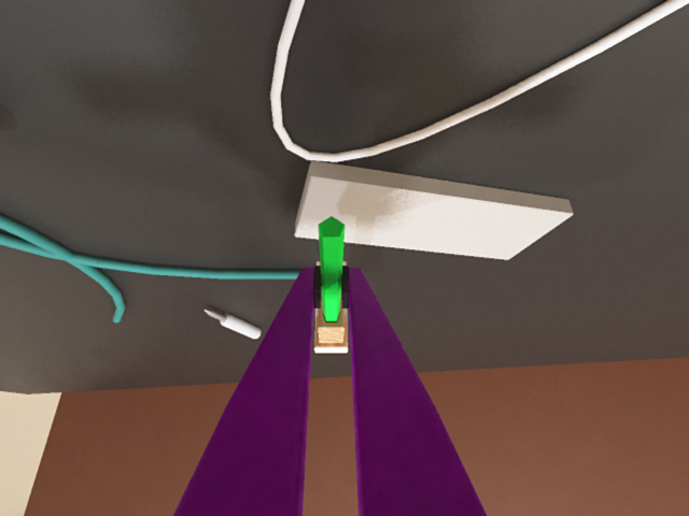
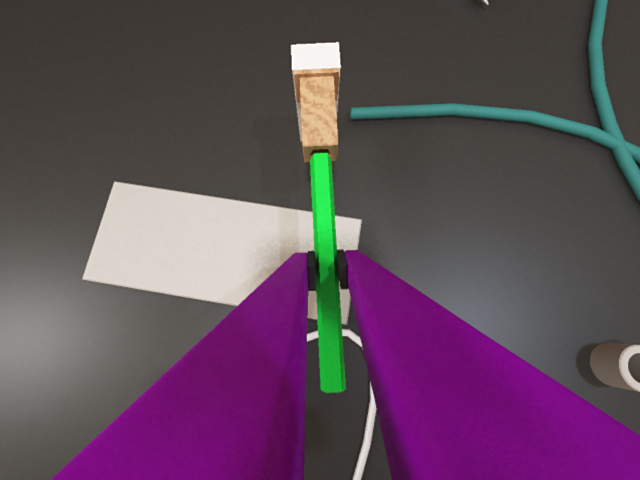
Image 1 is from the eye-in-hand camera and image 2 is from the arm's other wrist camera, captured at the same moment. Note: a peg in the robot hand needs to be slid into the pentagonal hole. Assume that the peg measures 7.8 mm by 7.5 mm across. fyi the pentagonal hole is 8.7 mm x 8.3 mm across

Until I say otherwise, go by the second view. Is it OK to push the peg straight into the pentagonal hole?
Yes. It's lined up and straight, so guide it straight in.
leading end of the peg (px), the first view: (331, 314)
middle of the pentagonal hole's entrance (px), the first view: (331, 314)
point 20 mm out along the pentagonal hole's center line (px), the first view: (331, 300)
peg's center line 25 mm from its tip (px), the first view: (331, 295)
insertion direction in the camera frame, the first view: [-0.02, 0.45, 0.89]
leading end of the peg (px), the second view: (320, 157)
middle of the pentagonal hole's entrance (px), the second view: (320, 154)
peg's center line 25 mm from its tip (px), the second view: (324, 222)
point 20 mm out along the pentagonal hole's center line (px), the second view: (323, 205)
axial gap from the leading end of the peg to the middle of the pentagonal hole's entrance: 1 mm
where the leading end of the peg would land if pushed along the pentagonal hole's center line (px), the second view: (320, 154)
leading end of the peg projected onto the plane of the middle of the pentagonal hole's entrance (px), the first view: (331, 314)
